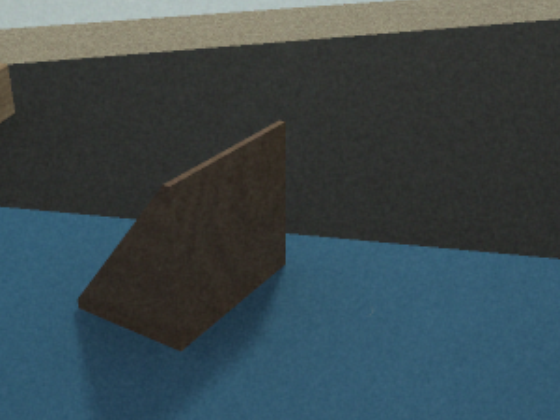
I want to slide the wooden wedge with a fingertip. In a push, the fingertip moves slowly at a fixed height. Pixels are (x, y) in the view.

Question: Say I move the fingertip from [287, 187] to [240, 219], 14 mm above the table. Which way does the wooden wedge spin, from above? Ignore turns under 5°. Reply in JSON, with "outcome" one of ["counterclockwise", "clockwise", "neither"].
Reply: {"outcome": "neither"}

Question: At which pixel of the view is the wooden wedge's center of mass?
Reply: [198, 241]
